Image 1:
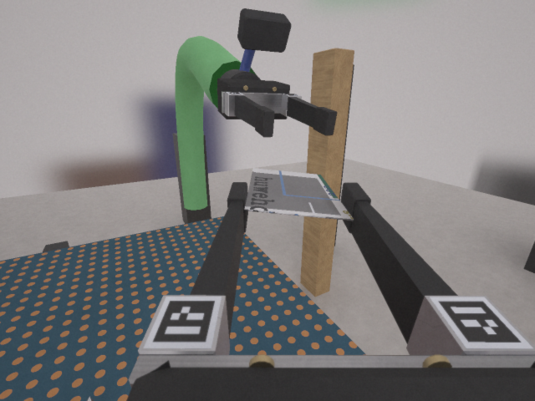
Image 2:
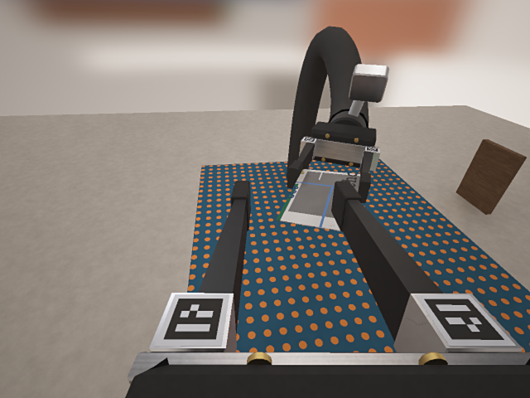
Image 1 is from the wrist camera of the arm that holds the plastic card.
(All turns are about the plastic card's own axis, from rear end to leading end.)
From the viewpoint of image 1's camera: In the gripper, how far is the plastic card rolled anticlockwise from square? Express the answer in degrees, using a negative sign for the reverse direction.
-6

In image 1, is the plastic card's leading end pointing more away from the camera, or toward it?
Away

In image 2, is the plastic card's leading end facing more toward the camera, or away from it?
Toward

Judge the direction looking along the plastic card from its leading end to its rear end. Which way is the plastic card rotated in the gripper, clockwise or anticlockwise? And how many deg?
Anticlockwise, 6°
